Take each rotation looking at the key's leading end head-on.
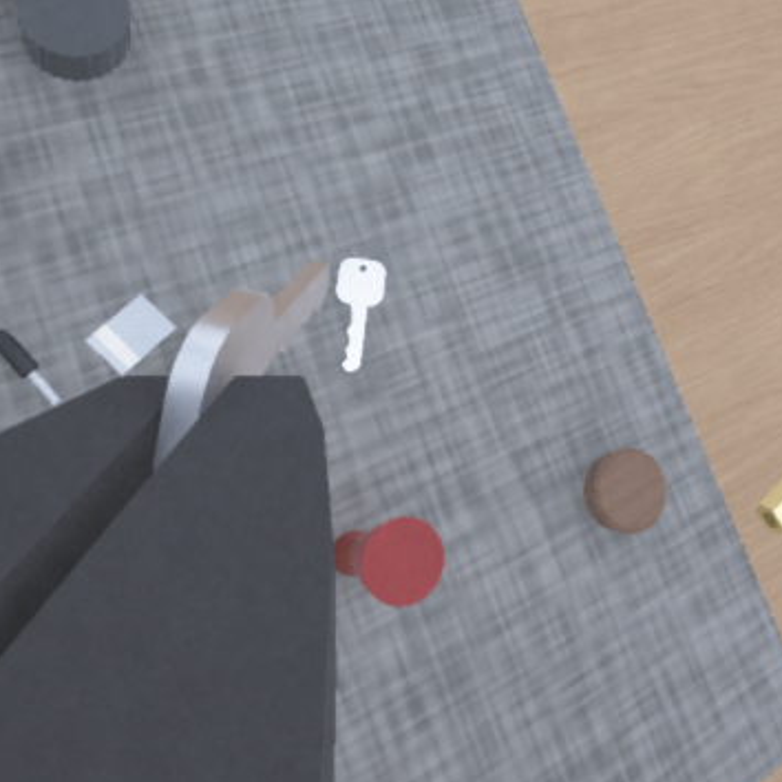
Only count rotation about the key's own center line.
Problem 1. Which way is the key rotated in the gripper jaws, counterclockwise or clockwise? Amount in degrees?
counterclockwise, 13.6°
